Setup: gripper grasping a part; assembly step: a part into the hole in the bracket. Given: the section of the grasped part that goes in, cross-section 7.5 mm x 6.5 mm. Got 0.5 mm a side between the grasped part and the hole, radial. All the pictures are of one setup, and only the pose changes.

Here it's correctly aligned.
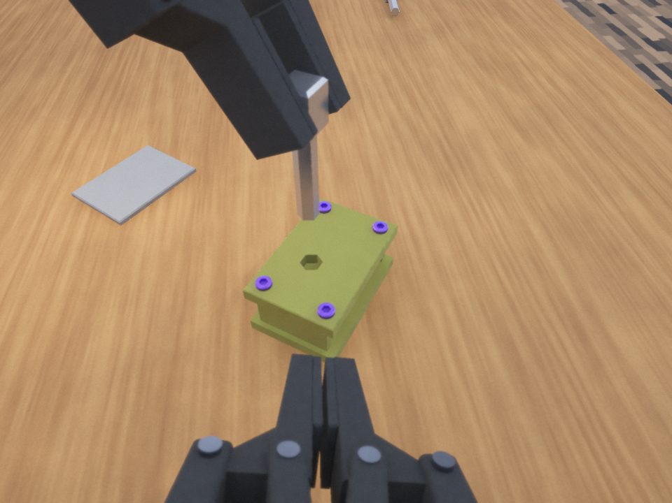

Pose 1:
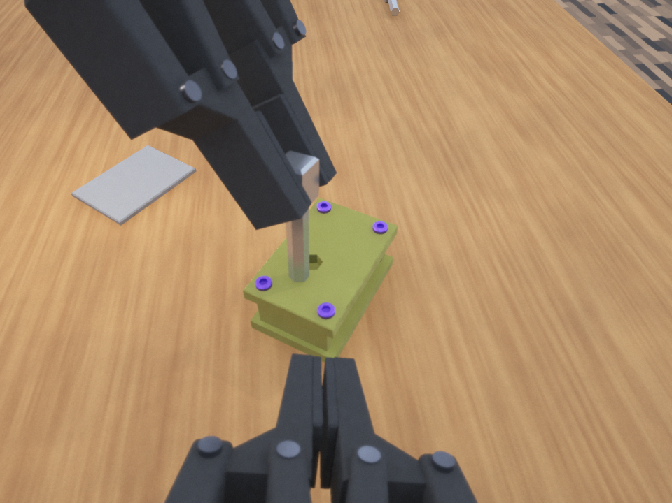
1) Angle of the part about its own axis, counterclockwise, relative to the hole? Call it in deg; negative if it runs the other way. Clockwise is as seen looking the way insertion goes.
1.8

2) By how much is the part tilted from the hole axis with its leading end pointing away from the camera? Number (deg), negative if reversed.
-7.6

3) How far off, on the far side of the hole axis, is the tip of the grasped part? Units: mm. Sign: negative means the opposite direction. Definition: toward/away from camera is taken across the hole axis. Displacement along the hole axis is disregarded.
-7.1

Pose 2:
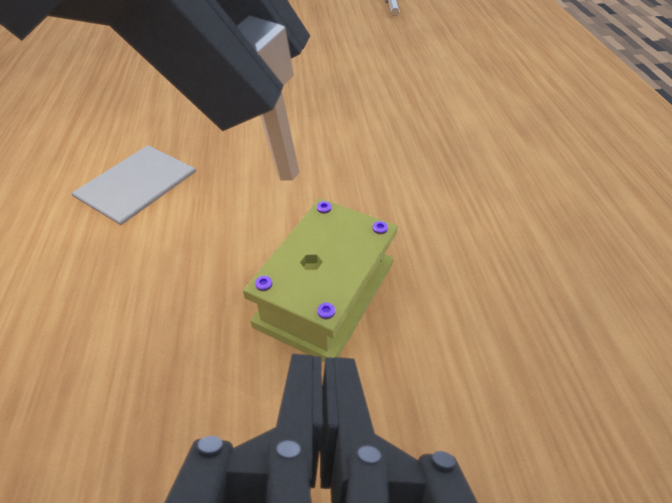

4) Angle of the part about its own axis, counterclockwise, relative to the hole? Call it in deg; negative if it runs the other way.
-5.2

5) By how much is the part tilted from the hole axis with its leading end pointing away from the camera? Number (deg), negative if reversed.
7.9

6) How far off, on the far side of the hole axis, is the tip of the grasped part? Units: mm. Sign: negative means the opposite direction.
2.7

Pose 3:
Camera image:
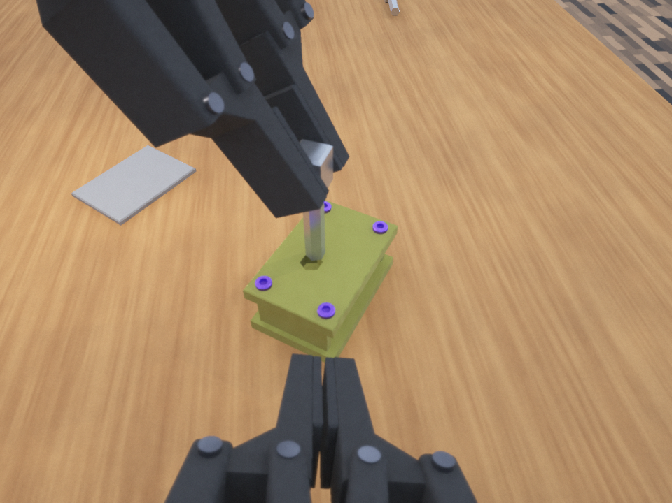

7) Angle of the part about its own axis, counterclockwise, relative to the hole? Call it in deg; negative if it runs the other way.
7.8

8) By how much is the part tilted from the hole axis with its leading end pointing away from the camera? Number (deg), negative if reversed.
0.0

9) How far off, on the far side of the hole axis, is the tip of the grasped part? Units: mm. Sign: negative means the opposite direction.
3.2

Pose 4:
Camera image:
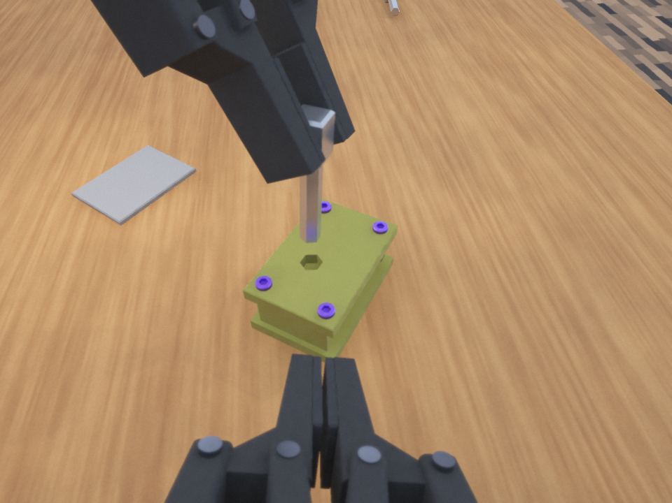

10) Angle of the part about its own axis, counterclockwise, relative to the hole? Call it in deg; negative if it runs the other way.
7.9

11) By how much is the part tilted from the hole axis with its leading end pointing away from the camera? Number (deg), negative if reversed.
-4.8

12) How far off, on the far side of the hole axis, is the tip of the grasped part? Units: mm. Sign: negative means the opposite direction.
1.5

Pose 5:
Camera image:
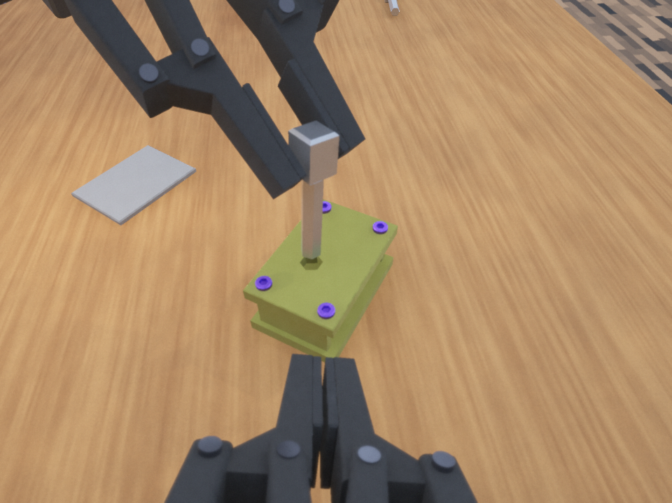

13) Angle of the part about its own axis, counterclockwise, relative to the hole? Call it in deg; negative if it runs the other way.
-22.6

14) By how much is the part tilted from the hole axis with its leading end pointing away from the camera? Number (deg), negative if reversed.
-5.8

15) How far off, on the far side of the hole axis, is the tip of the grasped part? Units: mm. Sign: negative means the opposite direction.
-3.4

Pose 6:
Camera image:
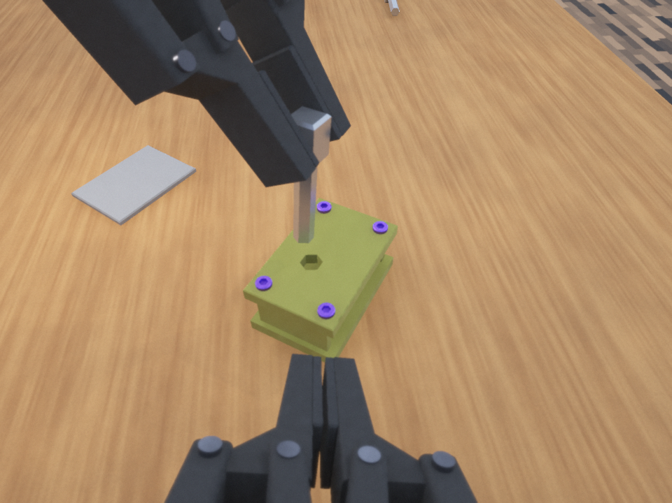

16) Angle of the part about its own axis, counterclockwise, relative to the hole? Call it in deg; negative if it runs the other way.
0.0

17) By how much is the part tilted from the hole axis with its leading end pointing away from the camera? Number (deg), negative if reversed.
-5.2

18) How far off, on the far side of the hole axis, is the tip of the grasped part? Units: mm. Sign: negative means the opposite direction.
3.1

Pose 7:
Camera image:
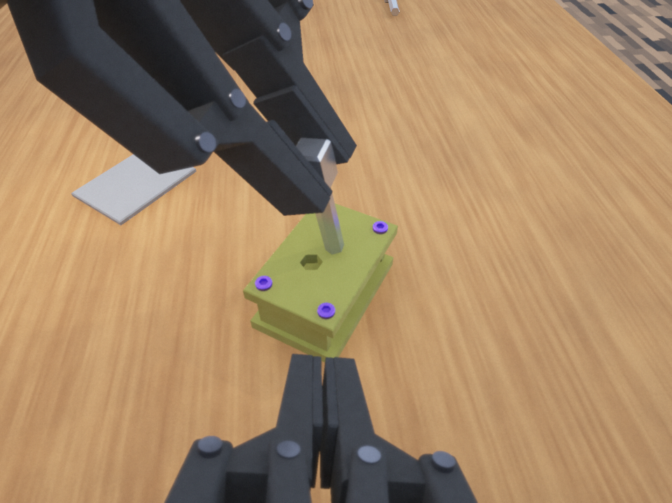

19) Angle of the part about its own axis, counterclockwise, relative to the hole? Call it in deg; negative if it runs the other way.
9.4

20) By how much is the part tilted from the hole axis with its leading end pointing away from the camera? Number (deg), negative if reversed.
0.7

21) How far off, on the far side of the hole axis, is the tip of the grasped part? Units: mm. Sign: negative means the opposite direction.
6.3
